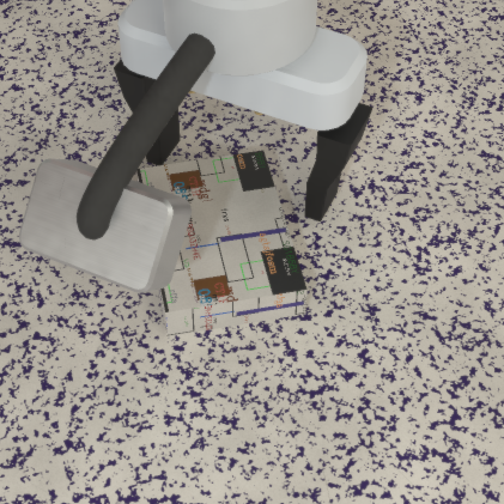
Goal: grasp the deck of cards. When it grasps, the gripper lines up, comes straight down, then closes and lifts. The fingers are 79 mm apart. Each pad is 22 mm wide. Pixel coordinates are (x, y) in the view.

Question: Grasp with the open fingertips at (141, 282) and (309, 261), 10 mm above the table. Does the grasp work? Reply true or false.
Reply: true
